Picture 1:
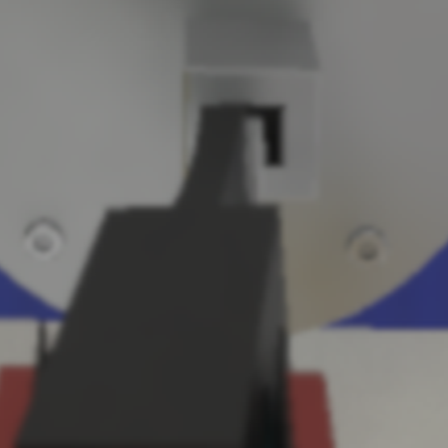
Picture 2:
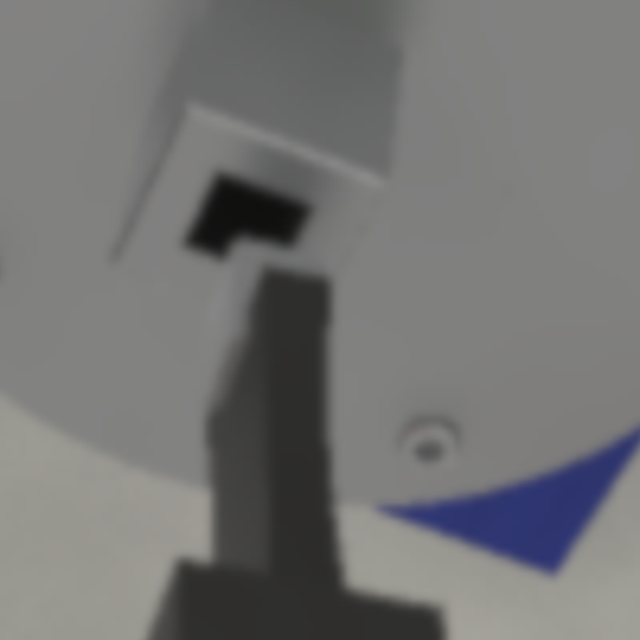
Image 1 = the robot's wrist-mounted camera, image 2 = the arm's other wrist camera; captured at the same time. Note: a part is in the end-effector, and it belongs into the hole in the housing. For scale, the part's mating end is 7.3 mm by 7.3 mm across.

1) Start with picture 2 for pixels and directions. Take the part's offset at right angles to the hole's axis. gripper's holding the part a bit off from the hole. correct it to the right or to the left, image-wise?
to the left
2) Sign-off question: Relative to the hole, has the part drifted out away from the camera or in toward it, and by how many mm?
Out away from the camera, 1.1 mm
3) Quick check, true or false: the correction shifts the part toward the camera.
True
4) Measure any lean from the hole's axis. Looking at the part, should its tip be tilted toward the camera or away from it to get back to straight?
away
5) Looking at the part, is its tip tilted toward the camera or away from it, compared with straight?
toward
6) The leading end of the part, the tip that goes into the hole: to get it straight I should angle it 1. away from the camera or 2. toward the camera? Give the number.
1
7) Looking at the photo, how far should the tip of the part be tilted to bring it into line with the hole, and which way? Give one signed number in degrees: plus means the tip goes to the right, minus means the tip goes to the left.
7°
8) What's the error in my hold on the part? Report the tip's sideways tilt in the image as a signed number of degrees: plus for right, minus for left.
-7°
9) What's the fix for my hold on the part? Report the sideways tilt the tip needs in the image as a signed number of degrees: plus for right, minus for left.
7°
